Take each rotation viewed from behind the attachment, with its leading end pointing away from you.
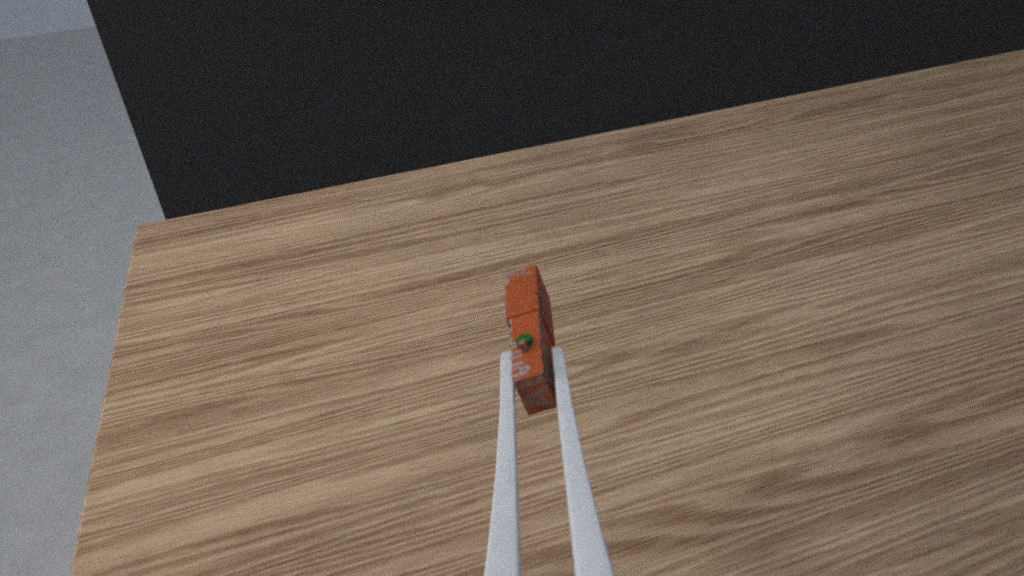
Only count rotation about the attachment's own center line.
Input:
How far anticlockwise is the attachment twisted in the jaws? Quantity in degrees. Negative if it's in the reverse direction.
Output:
16
